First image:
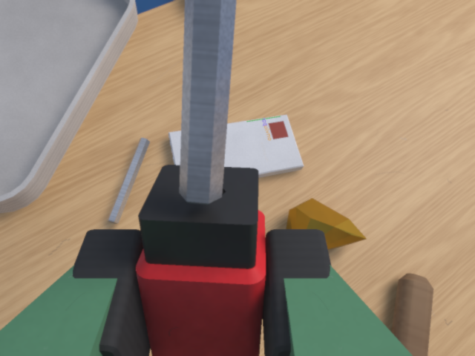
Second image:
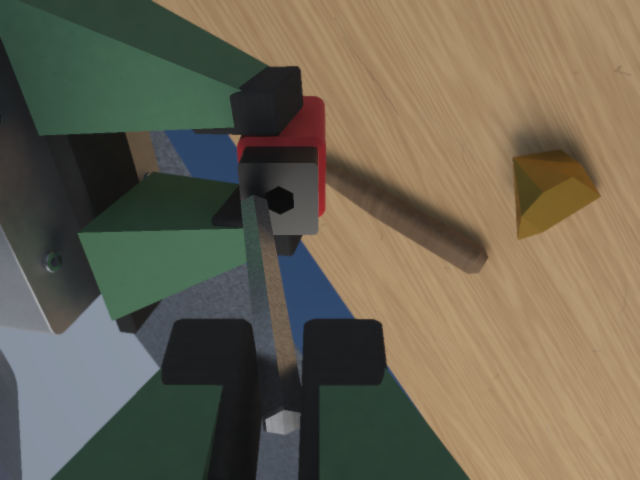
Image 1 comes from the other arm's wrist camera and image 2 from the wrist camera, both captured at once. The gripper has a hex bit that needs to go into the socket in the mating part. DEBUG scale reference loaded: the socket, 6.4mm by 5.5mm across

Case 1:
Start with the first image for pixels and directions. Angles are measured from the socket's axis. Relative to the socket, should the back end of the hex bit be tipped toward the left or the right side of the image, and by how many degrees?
Toward the left side, 5 degrees
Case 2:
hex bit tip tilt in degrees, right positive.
-5
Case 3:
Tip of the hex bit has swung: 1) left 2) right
1
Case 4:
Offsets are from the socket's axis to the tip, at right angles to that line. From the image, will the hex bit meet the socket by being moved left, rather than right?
No
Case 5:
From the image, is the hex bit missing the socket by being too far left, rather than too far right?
Yes
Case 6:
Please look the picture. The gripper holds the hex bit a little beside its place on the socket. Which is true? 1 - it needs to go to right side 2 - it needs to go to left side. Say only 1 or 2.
1
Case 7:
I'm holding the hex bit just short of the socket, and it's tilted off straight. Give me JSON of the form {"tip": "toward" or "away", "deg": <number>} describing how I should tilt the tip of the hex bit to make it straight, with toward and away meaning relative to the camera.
{"tip": "away", "deg": 10}
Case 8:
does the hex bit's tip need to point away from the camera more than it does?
yes
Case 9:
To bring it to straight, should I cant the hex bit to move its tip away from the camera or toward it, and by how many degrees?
Tip away from the camera, 10°
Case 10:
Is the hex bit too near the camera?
Yes
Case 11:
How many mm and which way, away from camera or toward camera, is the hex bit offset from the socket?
4.7 mm toward the camera.
